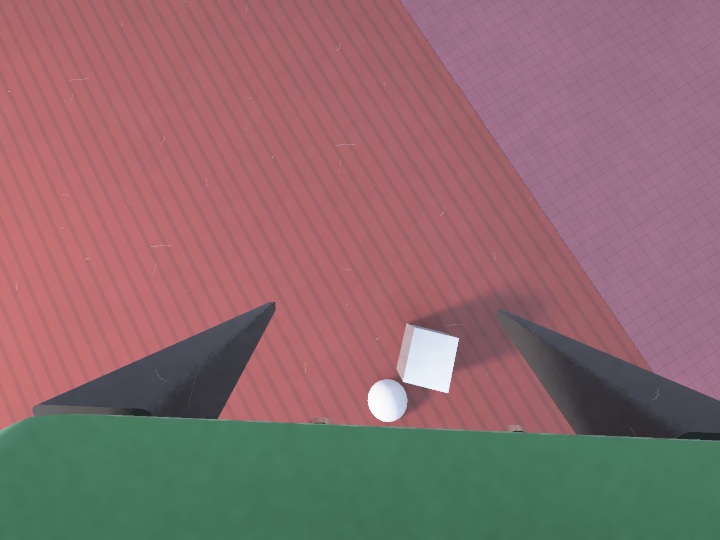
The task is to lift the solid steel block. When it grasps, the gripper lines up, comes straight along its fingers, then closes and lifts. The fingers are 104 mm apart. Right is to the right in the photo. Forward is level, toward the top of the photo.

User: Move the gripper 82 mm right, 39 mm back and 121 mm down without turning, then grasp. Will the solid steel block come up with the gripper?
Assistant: No

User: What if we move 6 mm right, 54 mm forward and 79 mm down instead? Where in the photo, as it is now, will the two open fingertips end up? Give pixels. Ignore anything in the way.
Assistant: [317, 234] and [452, 238]

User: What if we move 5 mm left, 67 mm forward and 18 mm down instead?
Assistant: [279, 186] and [465, 191]

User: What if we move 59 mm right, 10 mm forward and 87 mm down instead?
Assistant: [385, 291] and [520, 296]

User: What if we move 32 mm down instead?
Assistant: [292, 305] and [470, 311]
